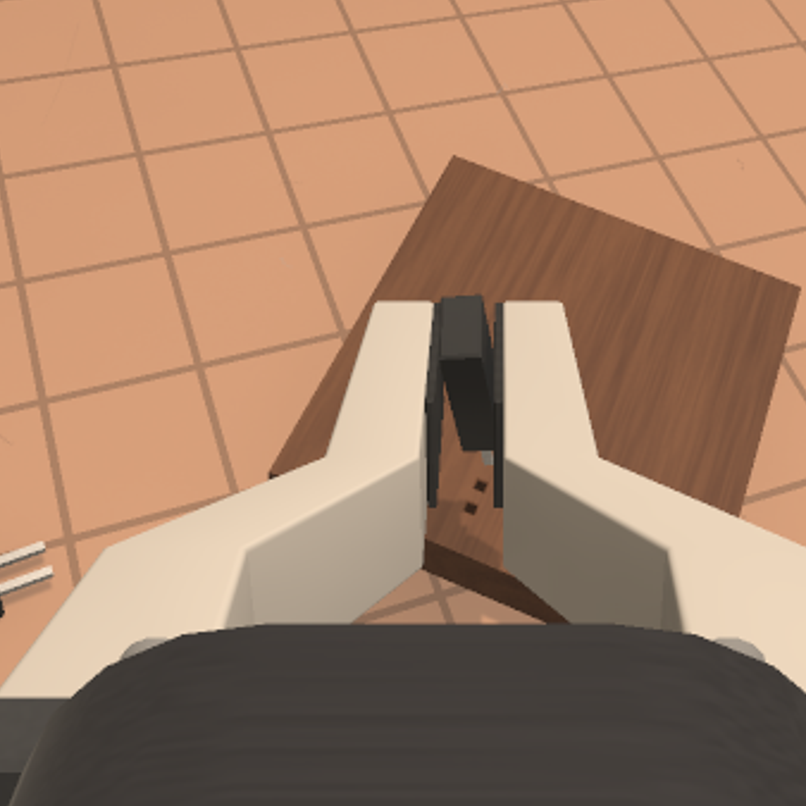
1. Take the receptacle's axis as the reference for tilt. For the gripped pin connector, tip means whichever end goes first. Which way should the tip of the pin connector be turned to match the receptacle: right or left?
Left
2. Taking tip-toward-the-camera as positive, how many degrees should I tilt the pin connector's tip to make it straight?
5.2 degrees
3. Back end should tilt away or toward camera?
away
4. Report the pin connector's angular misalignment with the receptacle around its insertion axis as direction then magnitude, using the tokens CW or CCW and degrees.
CCW 20.4
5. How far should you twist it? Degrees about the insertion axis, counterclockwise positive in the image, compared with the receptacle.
-20.4
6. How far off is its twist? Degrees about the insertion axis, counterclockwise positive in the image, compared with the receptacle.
+20.4
